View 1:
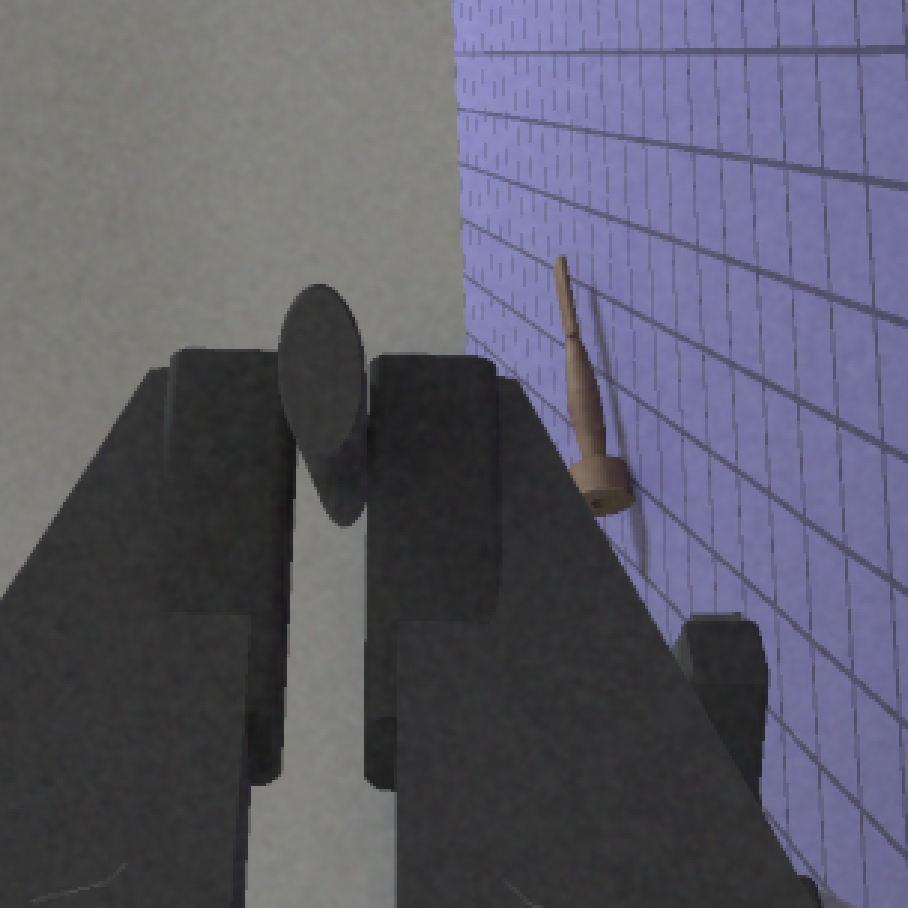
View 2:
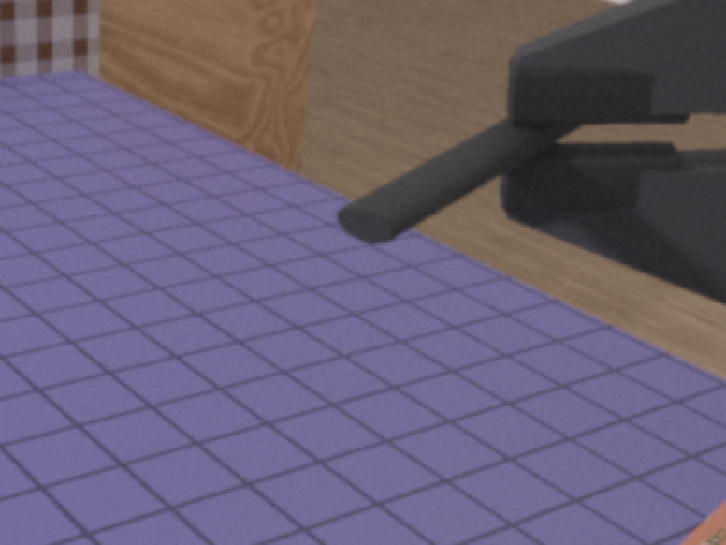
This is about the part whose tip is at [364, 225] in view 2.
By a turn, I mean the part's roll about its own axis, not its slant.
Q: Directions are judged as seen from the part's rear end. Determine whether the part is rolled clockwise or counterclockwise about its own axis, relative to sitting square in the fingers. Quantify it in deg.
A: Counterclockwise, 4°
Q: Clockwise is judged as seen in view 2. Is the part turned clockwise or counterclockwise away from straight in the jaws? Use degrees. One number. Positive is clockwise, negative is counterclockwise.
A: 4
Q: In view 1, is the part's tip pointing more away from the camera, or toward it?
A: Away
